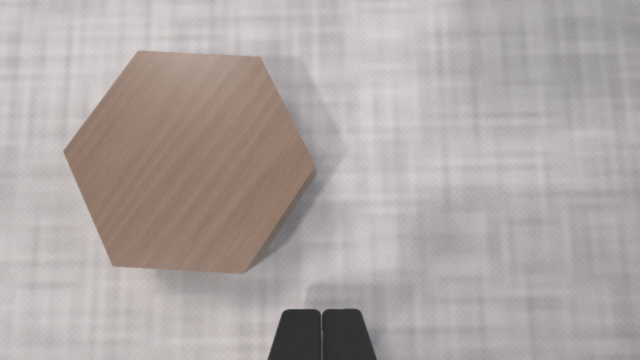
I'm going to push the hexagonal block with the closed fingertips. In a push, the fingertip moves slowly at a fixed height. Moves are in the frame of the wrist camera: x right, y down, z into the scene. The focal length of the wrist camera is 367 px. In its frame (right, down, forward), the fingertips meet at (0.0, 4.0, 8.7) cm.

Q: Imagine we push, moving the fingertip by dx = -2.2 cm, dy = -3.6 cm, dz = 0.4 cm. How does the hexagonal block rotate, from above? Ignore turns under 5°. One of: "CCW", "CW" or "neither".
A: neither

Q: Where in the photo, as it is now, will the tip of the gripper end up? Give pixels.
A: (232, 194)
